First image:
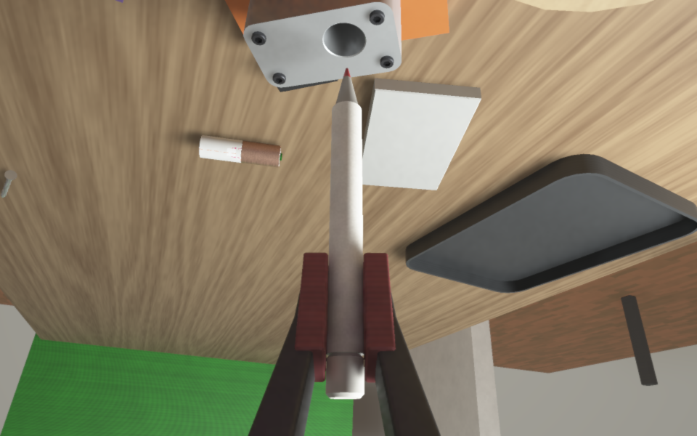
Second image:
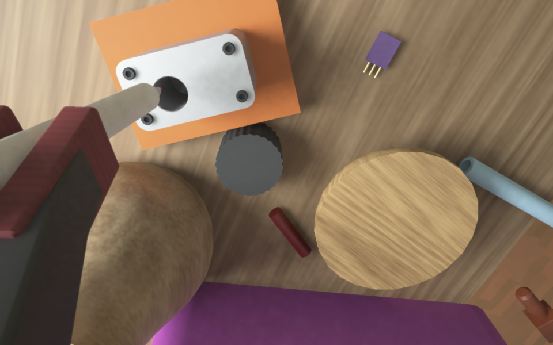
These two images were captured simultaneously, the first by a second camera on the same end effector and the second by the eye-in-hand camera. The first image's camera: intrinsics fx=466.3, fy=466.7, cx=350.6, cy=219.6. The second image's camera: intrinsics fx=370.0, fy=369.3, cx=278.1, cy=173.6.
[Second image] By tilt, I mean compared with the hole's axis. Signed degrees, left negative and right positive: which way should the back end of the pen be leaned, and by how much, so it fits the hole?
+2°
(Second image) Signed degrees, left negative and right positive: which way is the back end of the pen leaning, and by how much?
-2°
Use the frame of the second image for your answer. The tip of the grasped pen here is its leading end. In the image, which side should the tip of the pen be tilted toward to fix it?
Left
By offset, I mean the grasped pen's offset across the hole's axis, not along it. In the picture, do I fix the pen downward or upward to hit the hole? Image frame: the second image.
Fix it downward in the picture.
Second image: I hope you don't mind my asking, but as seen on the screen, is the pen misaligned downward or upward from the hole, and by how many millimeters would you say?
Upward, 4.2 mm
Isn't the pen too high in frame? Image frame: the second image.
Yes
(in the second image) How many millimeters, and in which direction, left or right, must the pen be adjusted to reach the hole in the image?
1.2 mm, right
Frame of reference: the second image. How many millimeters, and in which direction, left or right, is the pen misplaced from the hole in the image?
1.2 mm, left
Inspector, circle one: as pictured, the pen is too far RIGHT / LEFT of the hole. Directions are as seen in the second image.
Left
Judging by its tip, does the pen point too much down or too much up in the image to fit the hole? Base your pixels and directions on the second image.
down
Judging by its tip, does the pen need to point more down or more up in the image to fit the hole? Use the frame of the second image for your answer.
up
